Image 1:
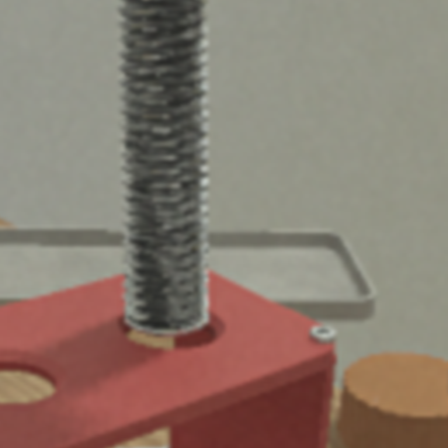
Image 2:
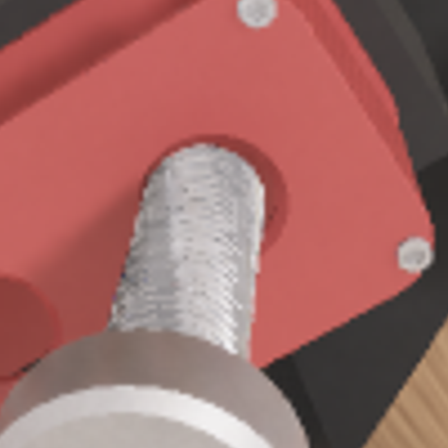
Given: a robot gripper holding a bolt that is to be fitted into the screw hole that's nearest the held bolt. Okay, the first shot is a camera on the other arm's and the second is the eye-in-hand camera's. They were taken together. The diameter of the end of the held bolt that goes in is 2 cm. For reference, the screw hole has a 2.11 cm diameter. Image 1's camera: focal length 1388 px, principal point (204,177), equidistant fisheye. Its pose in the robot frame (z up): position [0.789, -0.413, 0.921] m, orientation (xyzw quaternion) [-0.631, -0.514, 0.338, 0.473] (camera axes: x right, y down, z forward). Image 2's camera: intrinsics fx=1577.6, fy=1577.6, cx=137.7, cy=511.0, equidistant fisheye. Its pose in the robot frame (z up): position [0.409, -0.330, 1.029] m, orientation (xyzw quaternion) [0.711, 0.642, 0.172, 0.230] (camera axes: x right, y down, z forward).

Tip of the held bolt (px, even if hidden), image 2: (206,198)
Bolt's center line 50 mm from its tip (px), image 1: (163,112)
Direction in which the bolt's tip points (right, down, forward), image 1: [0.00, 0.94, 0.33]
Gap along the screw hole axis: 1 mm
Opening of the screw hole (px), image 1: (171,325)
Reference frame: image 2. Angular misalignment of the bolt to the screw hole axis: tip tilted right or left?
Right
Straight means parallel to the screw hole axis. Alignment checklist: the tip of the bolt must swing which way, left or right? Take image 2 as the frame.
left
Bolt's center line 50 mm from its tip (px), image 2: (178,332)
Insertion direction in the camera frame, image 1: [-0.06, 0.94, 0.32]
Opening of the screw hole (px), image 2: (213,204)
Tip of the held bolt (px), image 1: (166,319)
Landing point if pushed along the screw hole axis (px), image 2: (206,196)
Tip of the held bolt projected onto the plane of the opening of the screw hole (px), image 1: (166,322)
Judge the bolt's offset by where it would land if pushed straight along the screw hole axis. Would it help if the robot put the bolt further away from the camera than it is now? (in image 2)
Yes
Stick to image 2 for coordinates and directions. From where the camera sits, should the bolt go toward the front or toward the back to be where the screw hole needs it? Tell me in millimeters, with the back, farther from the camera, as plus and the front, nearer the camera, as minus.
+1 mm
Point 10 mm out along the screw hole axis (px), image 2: (212,227)
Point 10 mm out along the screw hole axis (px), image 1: (174,285)
